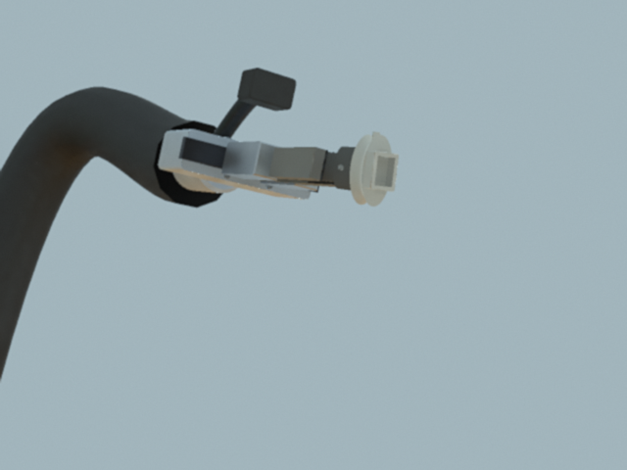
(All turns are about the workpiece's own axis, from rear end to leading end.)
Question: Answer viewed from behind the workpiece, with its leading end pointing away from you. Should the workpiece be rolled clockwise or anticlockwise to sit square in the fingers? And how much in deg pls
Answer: anticlockwise, 7.0°
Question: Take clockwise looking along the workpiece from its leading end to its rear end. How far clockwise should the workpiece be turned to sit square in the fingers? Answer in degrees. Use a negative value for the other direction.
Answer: 7.0
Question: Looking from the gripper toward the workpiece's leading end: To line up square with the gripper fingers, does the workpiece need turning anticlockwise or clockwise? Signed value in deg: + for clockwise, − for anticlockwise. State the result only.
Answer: -7.0
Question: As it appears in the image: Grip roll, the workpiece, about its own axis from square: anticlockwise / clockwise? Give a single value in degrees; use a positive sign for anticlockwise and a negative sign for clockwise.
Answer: 7.0
